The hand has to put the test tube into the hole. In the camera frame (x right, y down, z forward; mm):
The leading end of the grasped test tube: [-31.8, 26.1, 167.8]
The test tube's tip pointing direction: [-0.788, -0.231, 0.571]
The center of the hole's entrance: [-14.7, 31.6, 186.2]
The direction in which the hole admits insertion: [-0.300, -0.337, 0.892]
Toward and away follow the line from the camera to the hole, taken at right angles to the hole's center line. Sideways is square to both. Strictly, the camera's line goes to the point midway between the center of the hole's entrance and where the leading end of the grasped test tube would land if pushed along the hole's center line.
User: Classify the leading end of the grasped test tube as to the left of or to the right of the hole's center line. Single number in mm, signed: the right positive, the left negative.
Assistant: -17.1
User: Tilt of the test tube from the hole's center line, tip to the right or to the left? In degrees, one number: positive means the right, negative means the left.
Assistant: -32.8
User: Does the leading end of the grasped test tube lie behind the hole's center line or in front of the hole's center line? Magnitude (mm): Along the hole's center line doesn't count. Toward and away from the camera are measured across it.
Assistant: 16.8 mm in front
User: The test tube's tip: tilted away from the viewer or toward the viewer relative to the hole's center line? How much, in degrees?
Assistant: 11.3 deg toward
